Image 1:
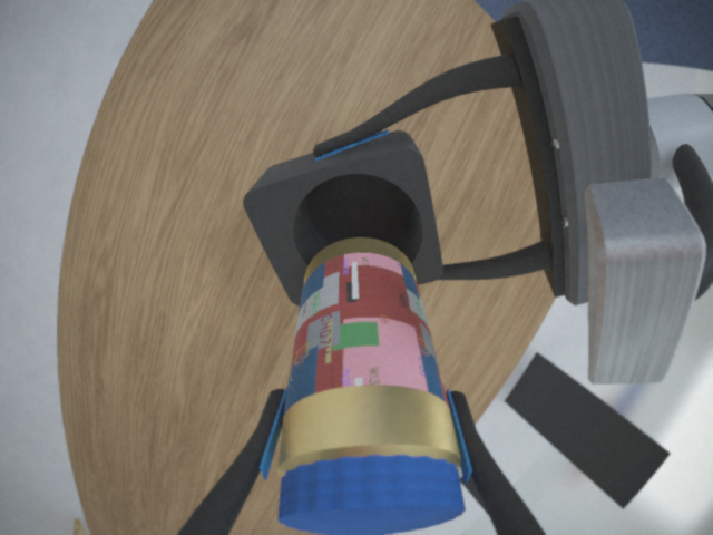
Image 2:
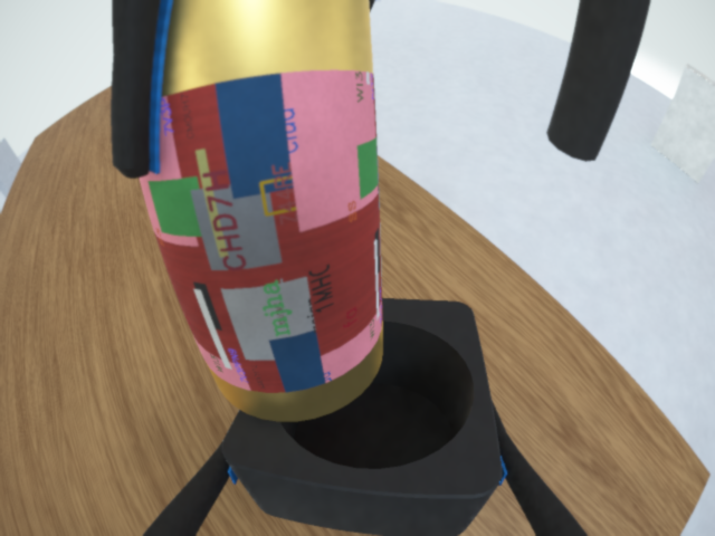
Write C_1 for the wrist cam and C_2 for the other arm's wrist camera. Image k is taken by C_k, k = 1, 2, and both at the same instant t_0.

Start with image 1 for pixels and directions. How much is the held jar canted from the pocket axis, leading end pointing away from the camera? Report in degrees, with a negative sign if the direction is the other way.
0
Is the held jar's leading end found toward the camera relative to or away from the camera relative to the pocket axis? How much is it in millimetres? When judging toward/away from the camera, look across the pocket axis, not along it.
24 mm away
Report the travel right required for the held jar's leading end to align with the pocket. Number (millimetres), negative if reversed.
-2
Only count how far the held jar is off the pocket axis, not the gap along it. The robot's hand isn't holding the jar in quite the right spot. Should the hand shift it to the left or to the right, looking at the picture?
It should shift it to the left.
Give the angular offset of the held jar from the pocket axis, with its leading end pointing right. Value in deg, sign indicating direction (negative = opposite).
-3
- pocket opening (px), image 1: (357, 236)
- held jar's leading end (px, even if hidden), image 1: (359, 283)
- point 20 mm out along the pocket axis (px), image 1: (355, 263)
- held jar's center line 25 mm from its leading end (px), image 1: (361, 321)
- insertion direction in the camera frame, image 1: [0.04, -0.57, 0.82]
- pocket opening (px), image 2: (373, 379)
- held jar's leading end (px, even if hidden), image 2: (297, 354)
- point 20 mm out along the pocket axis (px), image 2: (372, 322)
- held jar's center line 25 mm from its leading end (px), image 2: (281, 284)
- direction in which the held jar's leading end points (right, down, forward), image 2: [0.06, 0.87, 0.49]
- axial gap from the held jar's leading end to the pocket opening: 2 mm
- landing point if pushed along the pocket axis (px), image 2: (298, 358)
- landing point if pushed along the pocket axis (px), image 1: (359, 281)
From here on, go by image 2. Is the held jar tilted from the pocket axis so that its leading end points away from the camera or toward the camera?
away
